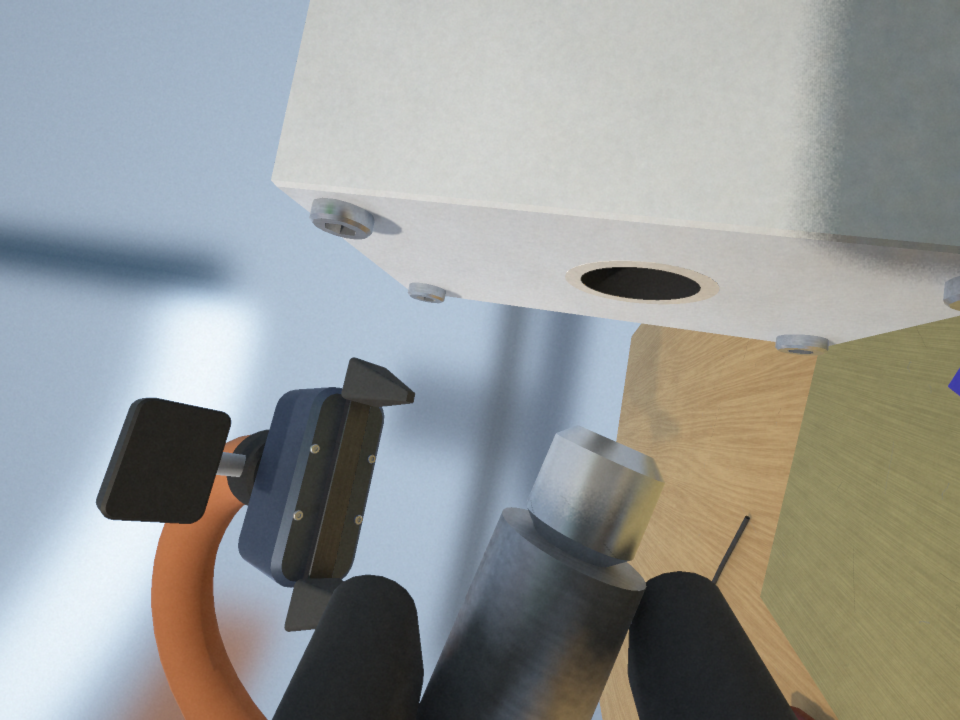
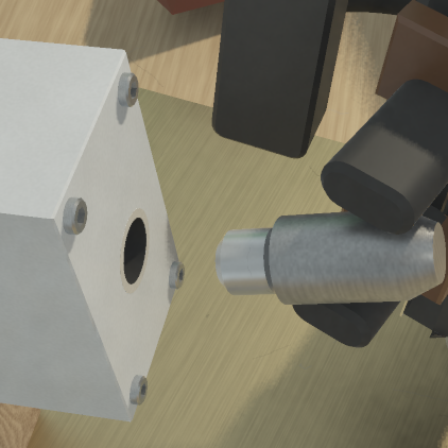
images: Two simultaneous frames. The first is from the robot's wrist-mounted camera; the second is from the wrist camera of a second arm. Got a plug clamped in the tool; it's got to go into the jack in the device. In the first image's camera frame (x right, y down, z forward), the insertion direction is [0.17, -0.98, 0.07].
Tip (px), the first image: [615, 441]
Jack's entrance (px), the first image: [638, 285]
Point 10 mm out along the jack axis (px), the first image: [626, 360]
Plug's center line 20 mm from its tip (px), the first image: [552, 589]
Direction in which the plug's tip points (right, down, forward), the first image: [0.40, -0.91, 0.04]
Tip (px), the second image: [224, 263]
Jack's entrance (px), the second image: [135, 250]
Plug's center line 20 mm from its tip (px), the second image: [312, 258]
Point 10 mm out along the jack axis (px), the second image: [179, 256]
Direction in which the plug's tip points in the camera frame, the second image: [-0.95, 0.04, 0.32]
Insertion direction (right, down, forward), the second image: [-0.98, -0.12, 0.14]
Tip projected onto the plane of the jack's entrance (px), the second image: [134, 252]
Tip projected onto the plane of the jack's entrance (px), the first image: [639, 285]
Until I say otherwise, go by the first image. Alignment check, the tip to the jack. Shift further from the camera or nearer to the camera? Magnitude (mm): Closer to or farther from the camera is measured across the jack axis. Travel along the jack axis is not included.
0 mm
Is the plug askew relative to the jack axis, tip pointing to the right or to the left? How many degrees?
14 degrees right
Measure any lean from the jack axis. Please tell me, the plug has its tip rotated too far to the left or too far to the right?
Too far to the right.
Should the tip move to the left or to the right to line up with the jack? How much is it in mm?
0 mm
